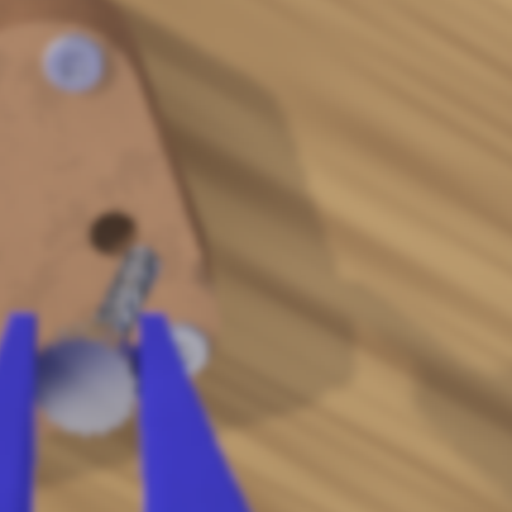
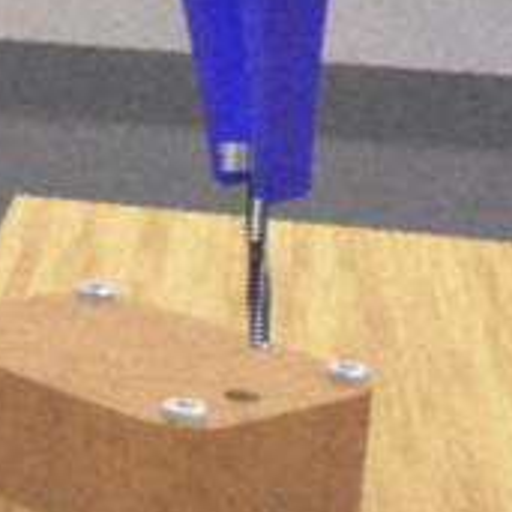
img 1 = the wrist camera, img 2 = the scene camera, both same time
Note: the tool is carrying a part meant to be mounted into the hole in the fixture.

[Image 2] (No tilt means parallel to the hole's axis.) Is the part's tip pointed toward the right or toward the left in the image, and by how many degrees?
Toward the right, 6°
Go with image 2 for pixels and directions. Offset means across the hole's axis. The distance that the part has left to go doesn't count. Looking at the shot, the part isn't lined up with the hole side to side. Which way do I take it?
Left
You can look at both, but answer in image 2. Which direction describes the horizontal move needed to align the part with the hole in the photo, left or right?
Left
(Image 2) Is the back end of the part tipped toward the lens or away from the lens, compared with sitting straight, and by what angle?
Away from the lens, 11°
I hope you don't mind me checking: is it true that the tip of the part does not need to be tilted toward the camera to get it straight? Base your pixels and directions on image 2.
Yes
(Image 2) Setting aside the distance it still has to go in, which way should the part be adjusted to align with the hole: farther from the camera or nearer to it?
Farther
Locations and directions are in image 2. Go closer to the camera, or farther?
Farther.
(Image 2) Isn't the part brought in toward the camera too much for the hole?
Yes
